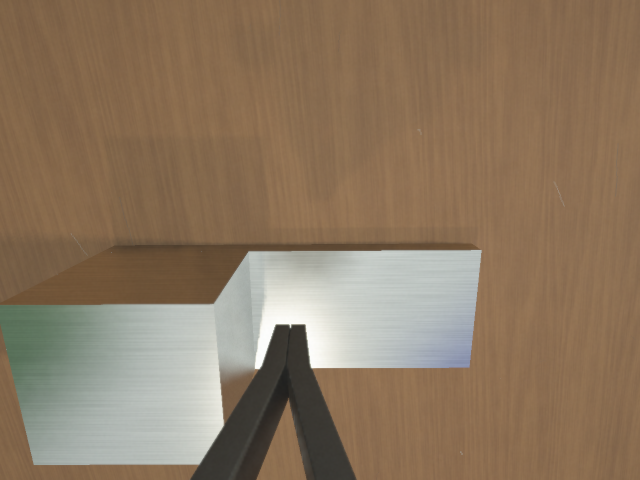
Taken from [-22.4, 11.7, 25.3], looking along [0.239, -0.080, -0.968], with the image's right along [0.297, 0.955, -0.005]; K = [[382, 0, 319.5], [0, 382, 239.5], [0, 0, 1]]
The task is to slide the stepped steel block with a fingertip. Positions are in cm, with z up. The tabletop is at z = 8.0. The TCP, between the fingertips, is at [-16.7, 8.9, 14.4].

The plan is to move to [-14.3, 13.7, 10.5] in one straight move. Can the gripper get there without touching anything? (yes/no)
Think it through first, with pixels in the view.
Path of the gripper's tip: [291, 342] to [422, 314]
Height above the table: 6.4 cm to 2.5 cm
Nothing is in the way.
Answer: yes
